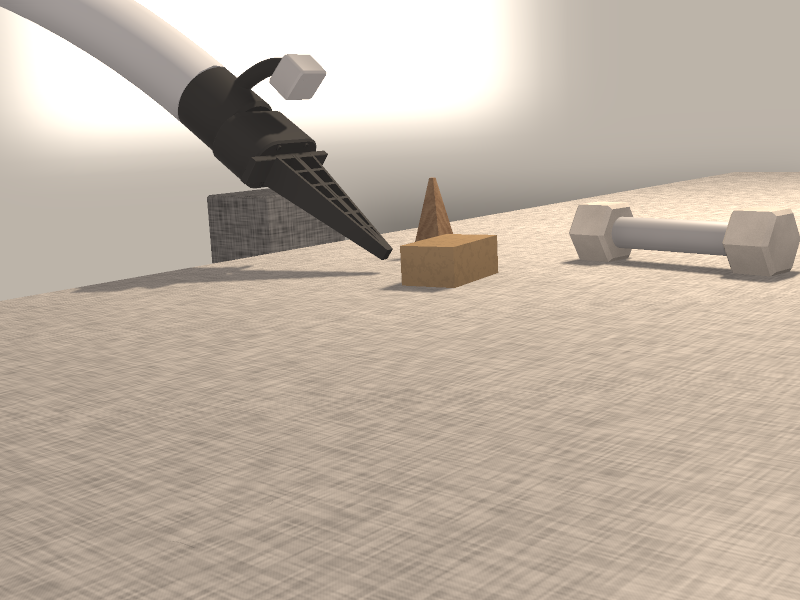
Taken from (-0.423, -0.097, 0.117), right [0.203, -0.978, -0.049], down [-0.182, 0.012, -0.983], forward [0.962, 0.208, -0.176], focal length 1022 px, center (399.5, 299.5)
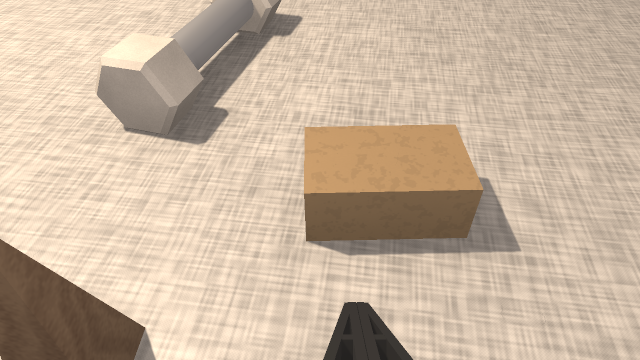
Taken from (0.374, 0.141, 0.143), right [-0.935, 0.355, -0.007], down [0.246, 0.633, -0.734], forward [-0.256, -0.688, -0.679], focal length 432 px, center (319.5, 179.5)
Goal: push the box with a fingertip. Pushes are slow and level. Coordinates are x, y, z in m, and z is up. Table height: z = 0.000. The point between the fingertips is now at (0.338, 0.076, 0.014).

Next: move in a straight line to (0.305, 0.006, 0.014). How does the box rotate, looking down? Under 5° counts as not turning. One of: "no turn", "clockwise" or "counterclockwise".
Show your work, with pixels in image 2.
The push goes from (356, 316) to (358, 163).
In image 2, it goes mostly up.
The center of mass is at (383, 180).
The push's line passes left of the center of mass.
Pushing up, left of the center of mass, turns it clockwise.
Answer: clockwise
